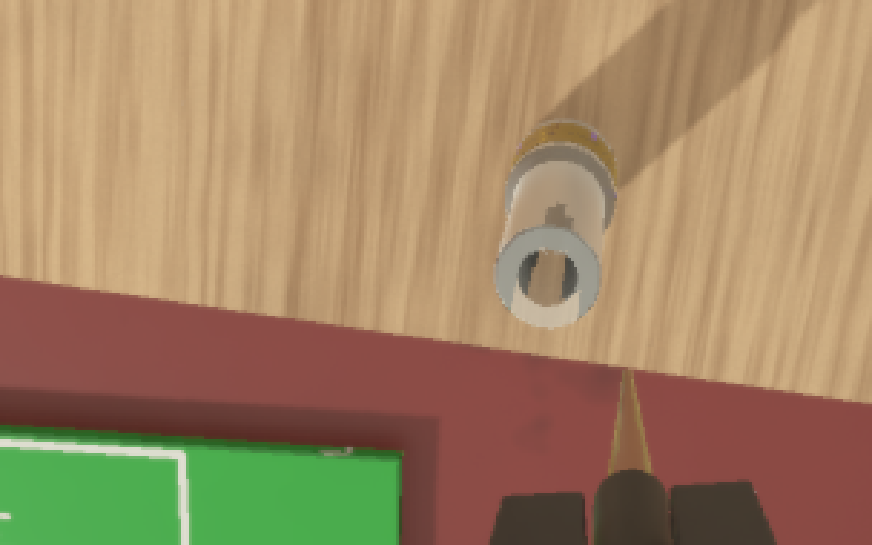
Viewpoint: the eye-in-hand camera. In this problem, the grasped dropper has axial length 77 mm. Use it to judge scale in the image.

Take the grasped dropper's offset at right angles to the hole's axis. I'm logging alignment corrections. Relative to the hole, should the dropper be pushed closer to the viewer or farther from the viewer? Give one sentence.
It should be pushed closer to the viewer.
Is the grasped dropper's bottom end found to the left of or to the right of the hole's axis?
right
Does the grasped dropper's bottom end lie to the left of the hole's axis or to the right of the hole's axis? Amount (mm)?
right, 12 mm
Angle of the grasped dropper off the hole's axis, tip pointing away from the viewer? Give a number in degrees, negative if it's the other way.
1.0
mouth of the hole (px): (547, 277)
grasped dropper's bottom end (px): (627, 372)
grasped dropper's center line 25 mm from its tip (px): (629, 444)
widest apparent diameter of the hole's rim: 60 px
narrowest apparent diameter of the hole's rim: 57 px
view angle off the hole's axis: 17.2 degrees
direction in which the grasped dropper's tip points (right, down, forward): [-0.01, -0.38, 0.92]
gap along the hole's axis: 30 mm
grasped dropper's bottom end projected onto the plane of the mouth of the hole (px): (627, 302)
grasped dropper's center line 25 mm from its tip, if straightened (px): (627, 448)
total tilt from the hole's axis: 1.1 degrees
